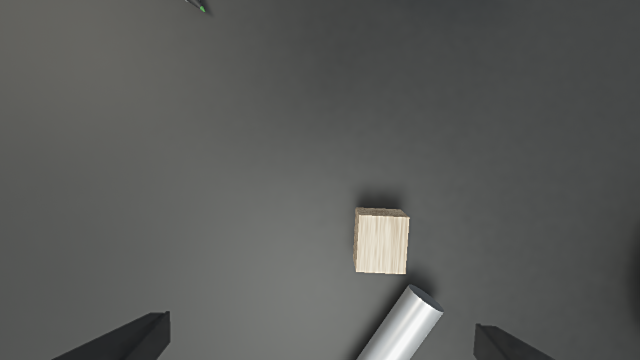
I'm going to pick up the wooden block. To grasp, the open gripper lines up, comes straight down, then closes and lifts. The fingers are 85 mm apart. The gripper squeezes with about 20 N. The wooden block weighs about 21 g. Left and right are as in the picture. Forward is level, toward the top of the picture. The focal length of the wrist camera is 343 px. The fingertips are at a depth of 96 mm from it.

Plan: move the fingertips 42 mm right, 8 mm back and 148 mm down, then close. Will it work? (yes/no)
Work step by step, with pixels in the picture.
Open fingertips: (324, 227) and (444, 231)
Their height above the table: 11 mm
Way in: clear.
The fingers overlap it by 16 mm from their tips.
Width at the pads: 32 mm
Once gripped, the pads press on it head-on.
Weight: about 21 g
Center of mass: (379, 239), 6 mm horizontally from the middle of where it's gripped
The pads can hold that.
Answer: yes

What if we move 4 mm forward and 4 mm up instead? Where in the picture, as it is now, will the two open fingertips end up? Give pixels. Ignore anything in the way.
(163, 320) and (481, 332)

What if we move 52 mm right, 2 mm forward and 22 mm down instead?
(349, 287) and (601, 296)

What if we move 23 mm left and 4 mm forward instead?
(90, 312) and (392, 324)

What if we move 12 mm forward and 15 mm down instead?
(190, 267) and (455, 277)

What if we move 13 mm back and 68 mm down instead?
(235, 277) and (412, 284)

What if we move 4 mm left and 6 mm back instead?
(156, 344) and (457, 357)
